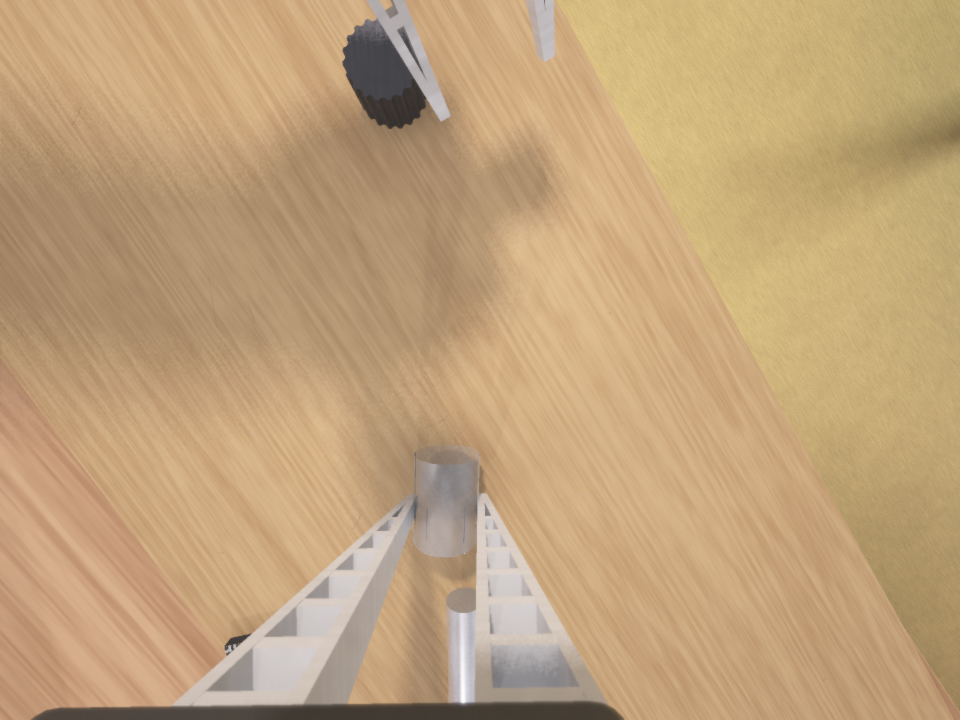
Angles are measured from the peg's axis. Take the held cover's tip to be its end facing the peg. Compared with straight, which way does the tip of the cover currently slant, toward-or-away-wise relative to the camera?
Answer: Toward the camera
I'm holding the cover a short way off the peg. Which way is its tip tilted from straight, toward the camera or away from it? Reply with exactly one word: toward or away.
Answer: toward
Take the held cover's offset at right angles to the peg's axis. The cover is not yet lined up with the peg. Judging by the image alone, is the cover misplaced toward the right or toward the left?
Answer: Toward the left
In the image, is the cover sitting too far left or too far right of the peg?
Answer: Left
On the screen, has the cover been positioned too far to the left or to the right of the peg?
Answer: It has been positioned too far to the left.
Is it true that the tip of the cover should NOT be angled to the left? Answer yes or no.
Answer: yes
